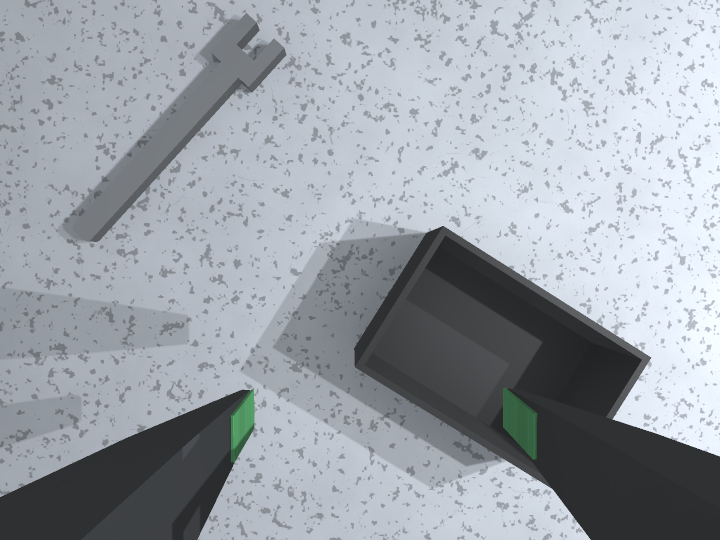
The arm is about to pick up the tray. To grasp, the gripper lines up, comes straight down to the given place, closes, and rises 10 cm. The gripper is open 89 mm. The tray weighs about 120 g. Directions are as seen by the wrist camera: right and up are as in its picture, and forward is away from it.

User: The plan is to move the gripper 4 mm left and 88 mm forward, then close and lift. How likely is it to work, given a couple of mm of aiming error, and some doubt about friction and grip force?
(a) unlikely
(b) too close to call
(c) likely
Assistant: b

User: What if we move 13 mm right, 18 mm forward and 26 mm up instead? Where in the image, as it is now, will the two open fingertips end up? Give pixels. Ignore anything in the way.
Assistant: (297, 328) and (517, 327)

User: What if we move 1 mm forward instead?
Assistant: (255, 408) and (501, 406)
